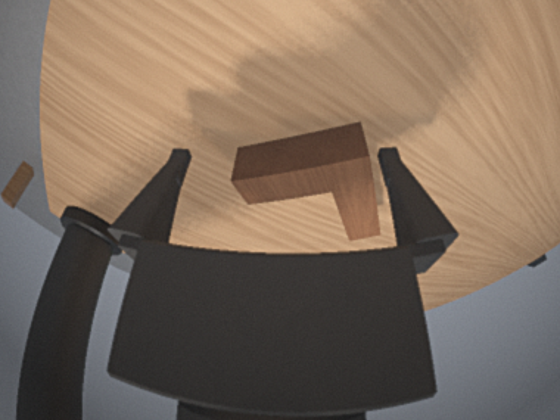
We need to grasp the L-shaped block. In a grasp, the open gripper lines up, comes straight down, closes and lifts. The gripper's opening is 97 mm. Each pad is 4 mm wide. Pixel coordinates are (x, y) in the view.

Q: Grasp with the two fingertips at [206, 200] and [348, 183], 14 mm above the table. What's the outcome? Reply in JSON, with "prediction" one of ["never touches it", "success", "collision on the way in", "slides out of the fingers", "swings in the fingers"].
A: {"prediction": "collision on the way in"}
